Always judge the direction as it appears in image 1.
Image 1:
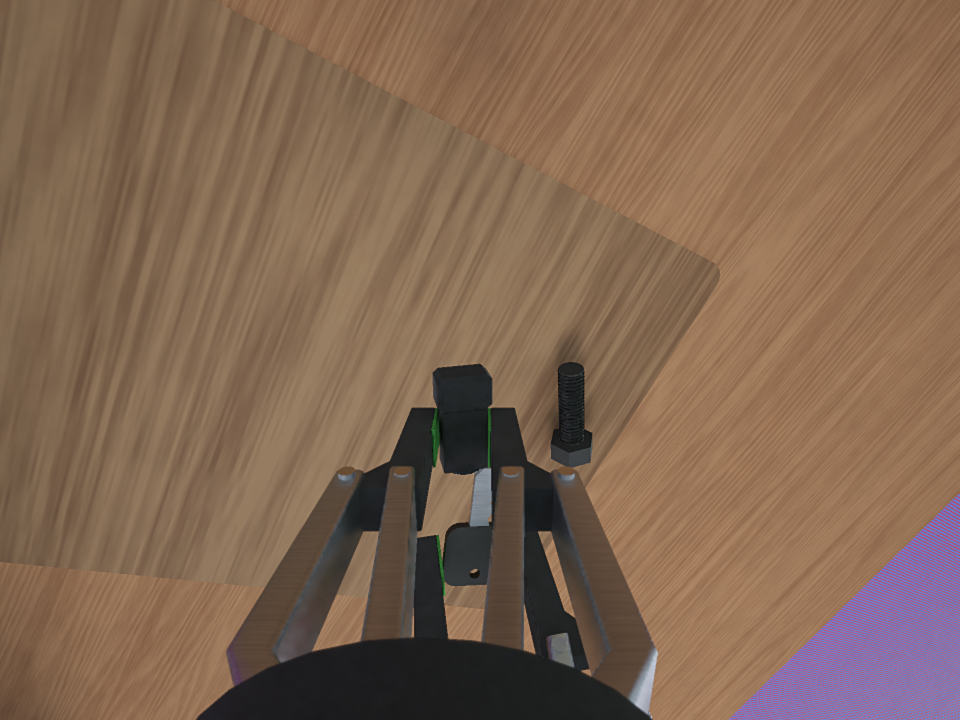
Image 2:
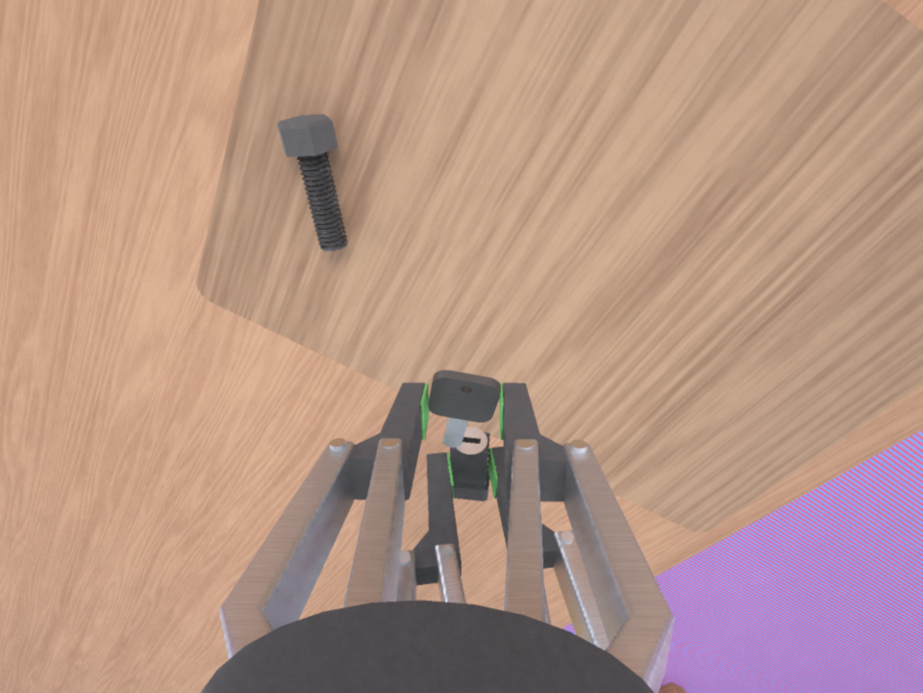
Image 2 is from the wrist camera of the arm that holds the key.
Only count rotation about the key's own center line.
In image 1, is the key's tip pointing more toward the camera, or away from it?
toward
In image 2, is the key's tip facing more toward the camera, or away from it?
away
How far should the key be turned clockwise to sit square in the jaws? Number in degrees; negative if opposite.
5
